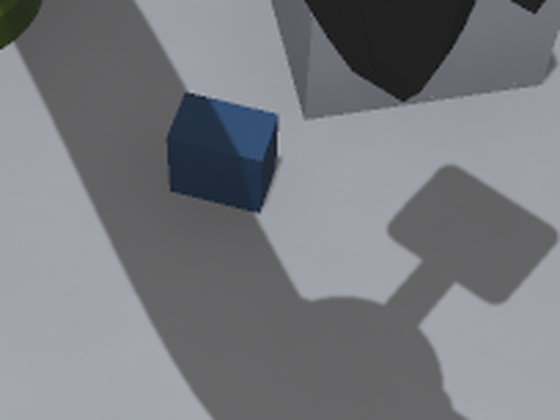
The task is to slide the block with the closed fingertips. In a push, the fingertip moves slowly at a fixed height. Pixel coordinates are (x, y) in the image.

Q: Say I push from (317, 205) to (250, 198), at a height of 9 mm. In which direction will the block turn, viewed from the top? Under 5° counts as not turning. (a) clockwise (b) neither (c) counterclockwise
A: a
